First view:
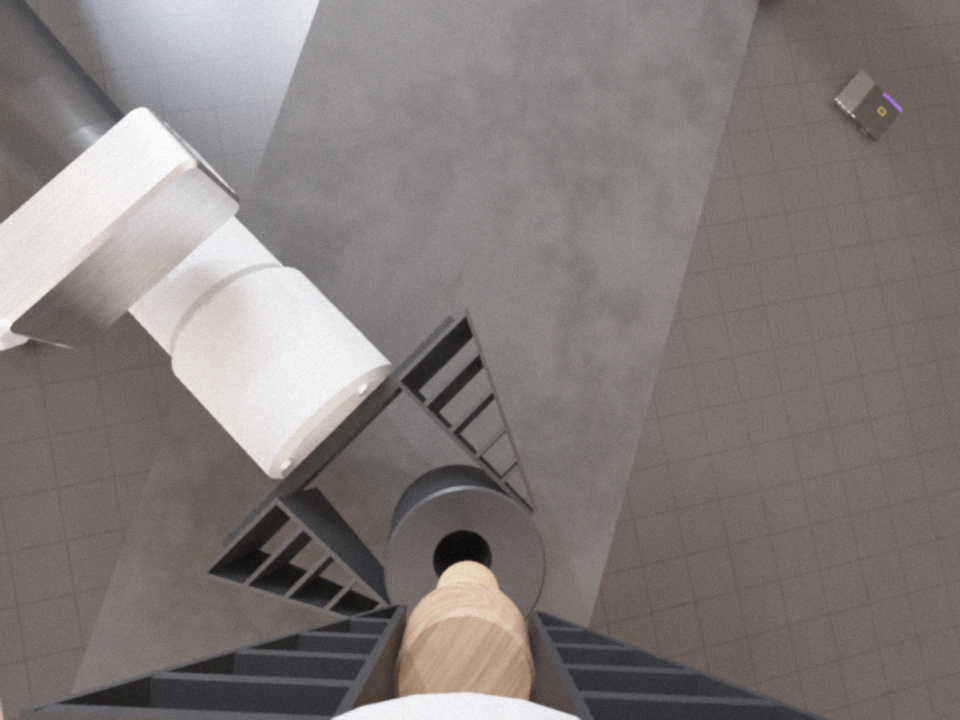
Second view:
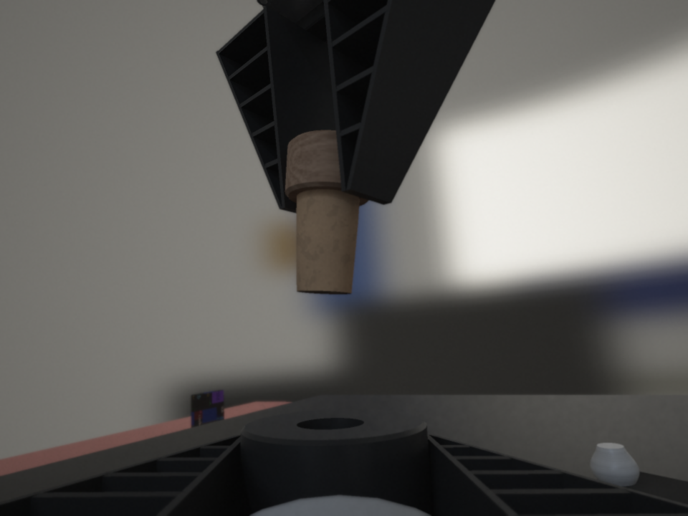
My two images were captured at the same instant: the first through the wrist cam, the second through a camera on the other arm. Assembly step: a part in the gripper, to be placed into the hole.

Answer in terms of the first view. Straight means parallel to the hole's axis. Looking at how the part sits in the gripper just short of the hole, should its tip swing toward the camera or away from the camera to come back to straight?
Its tip should swing 2° toward the camera.
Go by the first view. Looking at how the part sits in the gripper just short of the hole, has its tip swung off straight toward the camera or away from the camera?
Its tip has swung 2° away from the camera.
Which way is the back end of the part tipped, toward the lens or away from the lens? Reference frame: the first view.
Toward the lens
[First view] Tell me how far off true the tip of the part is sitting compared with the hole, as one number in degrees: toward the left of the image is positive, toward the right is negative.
-5°
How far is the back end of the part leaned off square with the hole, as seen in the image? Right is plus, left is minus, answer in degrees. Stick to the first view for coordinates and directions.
-5°
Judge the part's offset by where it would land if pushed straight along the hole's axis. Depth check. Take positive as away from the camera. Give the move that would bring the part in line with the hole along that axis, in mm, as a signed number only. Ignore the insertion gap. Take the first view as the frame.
+3
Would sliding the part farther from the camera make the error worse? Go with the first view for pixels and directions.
No
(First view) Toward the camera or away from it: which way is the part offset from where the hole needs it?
Toward
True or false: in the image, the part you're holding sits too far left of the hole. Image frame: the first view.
True
